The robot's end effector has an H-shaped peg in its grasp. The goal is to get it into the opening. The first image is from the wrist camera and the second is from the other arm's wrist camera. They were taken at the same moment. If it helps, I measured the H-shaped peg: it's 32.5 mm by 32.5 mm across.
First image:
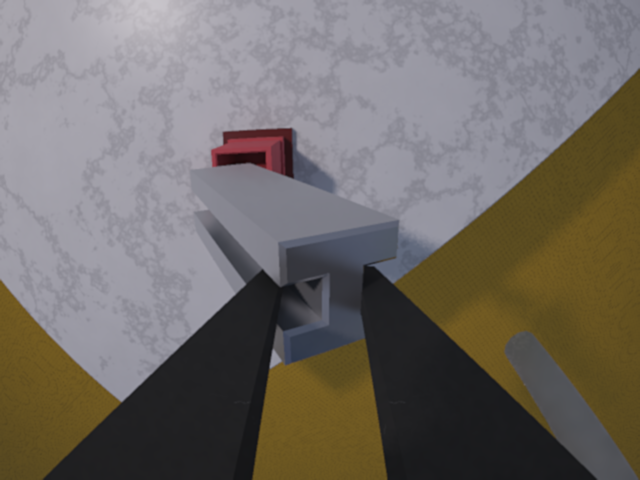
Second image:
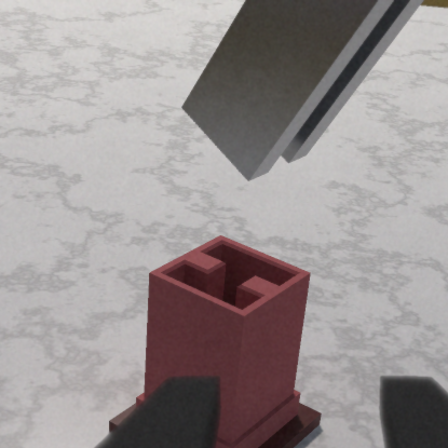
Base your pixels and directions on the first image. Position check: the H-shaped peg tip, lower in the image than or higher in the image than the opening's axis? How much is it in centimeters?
lower, 0.01 cm
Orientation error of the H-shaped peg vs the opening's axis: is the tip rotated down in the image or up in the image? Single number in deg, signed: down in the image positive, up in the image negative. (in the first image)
0
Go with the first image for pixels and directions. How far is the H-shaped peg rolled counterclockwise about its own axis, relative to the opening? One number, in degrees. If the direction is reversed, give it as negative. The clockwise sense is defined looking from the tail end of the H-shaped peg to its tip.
-1
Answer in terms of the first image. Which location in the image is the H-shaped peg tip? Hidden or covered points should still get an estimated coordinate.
(221, 196)
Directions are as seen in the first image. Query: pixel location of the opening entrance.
(242, 178)
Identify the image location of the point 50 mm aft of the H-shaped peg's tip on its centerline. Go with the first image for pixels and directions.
(251, 220)
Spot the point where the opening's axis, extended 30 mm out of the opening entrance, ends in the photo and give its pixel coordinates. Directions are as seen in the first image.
(231, 187)
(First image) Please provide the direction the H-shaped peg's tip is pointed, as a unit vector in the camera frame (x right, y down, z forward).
[-0.48, -0.29, 0.83]
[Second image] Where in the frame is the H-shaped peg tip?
(244, 134)
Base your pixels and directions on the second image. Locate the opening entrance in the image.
(231, 272)
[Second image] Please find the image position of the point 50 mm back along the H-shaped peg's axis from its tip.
(323, 18)
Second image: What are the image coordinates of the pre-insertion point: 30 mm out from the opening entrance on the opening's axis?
(238, 195)
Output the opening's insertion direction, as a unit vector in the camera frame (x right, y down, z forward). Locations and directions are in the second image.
[-0.12, 0.86, 0.50]
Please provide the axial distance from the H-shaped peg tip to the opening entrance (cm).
5.20 cm
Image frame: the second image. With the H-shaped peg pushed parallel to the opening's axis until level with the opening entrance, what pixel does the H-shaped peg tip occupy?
(231, 272)
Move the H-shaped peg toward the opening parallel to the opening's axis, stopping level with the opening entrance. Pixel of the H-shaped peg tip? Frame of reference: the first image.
(242, 178)
